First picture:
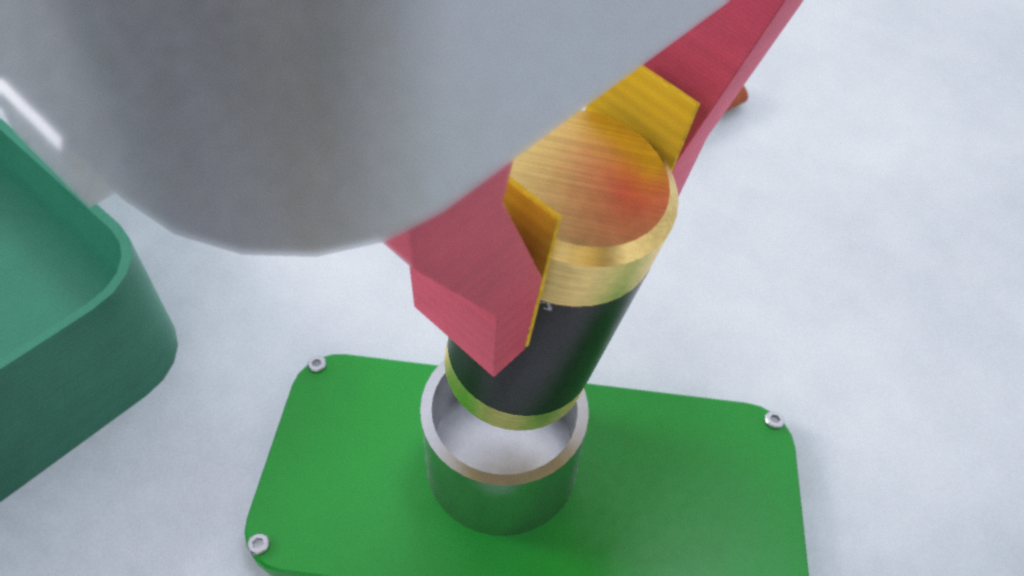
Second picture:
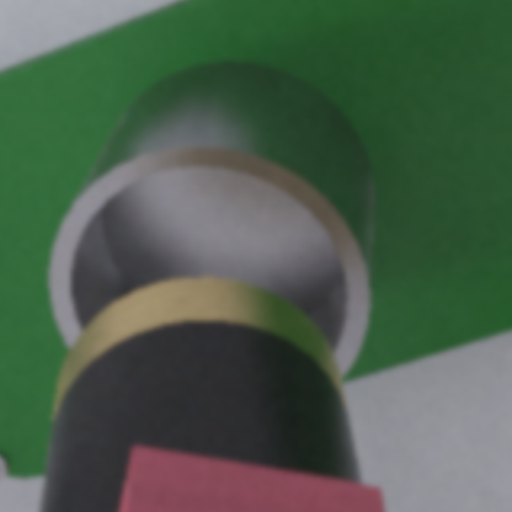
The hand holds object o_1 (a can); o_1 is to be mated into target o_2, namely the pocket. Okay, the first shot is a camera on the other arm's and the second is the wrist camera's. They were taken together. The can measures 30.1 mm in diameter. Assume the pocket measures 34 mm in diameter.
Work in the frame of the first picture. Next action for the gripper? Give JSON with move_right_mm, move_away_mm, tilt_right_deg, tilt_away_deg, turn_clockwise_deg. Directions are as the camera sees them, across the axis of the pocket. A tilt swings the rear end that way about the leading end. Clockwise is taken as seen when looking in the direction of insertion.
{"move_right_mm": -1.5, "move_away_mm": 1.2, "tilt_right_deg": -8, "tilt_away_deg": 6, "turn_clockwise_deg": 0}
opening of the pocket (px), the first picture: (504, 407)
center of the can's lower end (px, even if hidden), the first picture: (513, 367)
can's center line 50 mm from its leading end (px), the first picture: (563, 231)
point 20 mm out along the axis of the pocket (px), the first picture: (507, 359)
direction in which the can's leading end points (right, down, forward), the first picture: [-0.16, 0.53, 0.84]
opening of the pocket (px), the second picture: (207, 295)
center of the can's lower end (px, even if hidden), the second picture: (200, 390)
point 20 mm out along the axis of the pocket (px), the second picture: (180, 392)
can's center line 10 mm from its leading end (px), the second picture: (201, 452)
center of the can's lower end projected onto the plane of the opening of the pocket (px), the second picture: (223, 298)
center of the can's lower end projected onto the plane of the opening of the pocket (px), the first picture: (511, 411)
